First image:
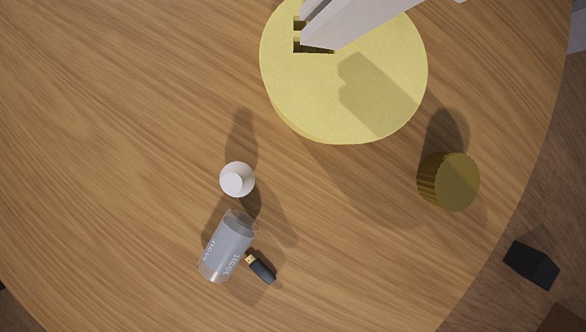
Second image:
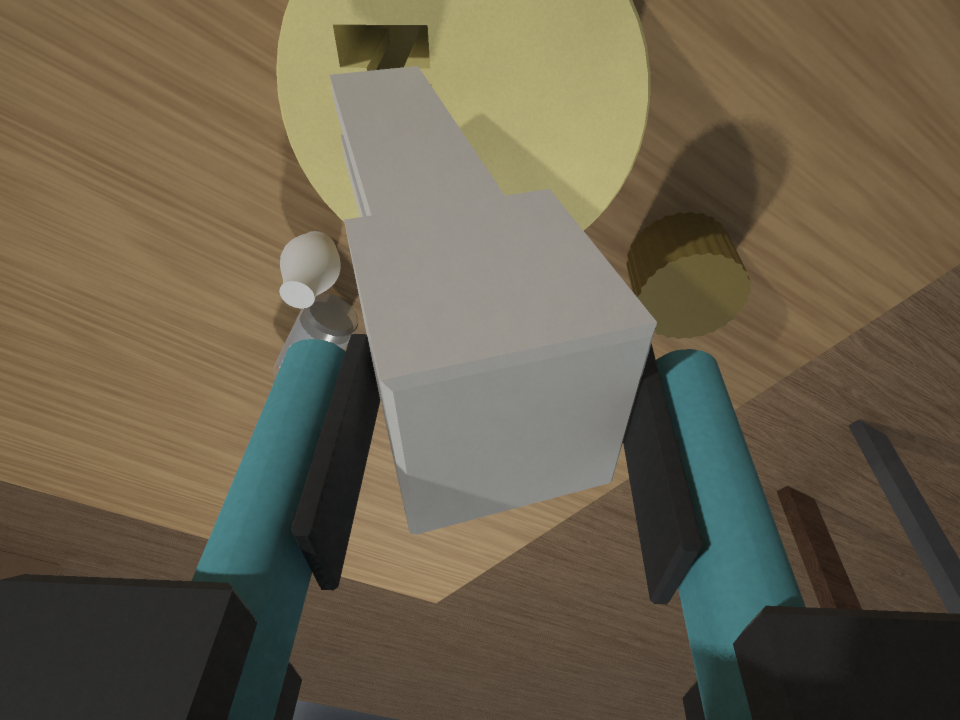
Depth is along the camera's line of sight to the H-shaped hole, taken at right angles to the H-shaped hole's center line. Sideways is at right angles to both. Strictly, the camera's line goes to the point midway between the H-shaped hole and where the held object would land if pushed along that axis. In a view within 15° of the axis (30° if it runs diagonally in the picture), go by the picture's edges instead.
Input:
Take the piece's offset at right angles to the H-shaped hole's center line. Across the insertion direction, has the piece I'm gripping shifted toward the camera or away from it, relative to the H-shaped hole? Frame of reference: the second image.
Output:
It has shifted away from the camera.
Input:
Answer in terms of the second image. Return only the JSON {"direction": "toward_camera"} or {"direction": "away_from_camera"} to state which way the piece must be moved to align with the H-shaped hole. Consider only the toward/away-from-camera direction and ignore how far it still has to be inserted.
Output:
{"direction": "toward_camera"}
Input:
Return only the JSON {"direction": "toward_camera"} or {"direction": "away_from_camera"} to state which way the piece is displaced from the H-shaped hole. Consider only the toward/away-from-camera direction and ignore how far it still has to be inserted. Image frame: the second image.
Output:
{"direction": "away_from_camera"}
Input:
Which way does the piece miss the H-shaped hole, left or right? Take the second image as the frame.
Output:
right
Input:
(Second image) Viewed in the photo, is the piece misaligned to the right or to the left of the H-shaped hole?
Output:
Right
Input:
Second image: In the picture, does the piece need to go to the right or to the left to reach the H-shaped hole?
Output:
It needs to go to the left.
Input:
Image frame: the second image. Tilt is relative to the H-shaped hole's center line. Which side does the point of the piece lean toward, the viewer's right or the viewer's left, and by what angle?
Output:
The viewer's left, 16°
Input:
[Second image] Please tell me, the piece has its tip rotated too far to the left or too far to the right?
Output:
Too far to the left.
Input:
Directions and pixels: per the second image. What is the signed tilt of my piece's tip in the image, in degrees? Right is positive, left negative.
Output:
-16°
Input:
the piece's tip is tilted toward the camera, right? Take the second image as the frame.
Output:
no
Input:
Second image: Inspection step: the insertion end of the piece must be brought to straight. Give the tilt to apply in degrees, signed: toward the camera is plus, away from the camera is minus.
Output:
11°
